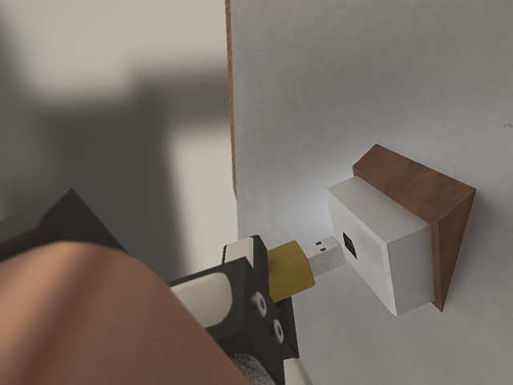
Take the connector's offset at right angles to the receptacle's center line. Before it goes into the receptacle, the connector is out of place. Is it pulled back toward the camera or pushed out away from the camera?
Pulled back

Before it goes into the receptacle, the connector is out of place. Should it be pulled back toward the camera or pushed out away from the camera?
Pushed out

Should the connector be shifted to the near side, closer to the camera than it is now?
No
